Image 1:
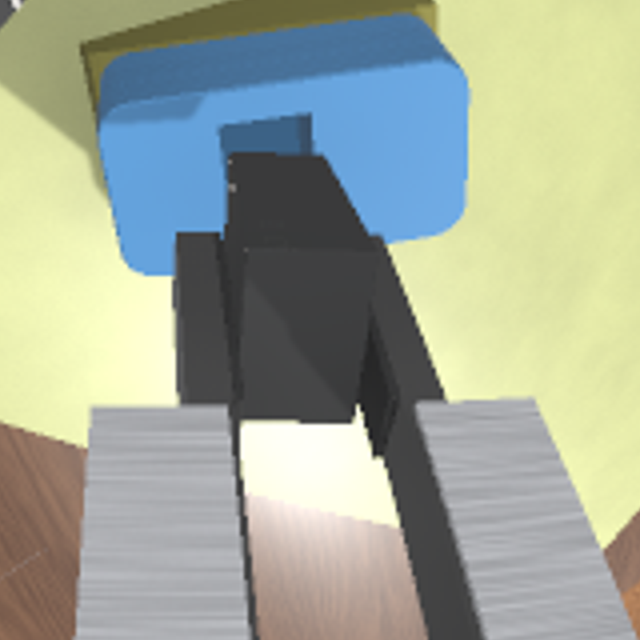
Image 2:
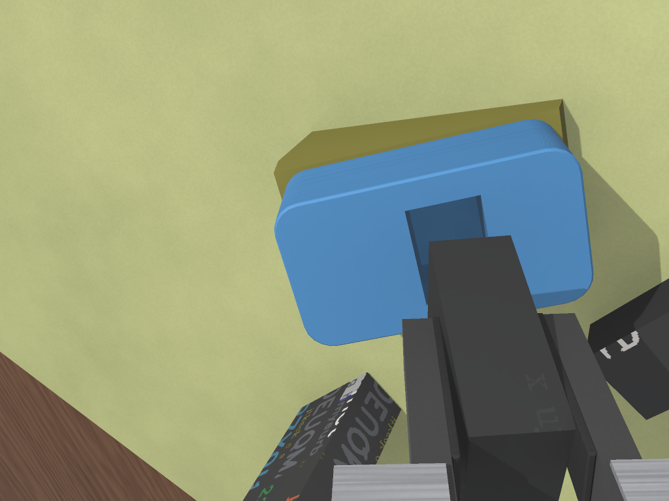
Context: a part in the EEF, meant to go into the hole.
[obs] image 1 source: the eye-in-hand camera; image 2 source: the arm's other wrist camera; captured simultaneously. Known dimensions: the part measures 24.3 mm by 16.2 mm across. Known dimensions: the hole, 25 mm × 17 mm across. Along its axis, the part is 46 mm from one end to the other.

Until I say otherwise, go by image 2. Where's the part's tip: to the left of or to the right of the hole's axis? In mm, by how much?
1.6 mm right

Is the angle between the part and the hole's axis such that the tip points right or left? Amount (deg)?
1 deg left

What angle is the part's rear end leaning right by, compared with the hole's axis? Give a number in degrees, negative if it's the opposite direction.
1

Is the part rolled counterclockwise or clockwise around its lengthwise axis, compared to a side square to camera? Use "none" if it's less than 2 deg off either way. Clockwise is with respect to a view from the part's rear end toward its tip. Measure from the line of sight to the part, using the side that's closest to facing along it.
Clockwise

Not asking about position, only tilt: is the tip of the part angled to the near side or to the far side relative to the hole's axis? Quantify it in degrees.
15 deg to the near side

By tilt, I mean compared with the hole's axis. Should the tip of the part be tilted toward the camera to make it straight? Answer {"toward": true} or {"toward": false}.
{"toward": false}

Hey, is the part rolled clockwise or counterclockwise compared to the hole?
Clockwise

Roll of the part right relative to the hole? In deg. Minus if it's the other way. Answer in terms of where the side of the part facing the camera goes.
10
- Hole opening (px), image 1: [270, 178]
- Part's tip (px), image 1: [272, 221]
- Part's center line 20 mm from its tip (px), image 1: [283, 264]
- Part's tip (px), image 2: [466, 281]
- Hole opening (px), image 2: [452, 252]
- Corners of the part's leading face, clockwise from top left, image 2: [428, 240], [510, 234], [500, 318], [427, 324]
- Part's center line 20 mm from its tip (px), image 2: [484, 354]
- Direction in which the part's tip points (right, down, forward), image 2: [-0.03, -0.65, 0.76]
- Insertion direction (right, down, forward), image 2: [0.05, -0.44, 0.90]
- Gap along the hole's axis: 14.2 mm
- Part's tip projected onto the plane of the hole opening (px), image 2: [459, 252]
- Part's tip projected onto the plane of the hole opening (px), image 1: [261, 178]
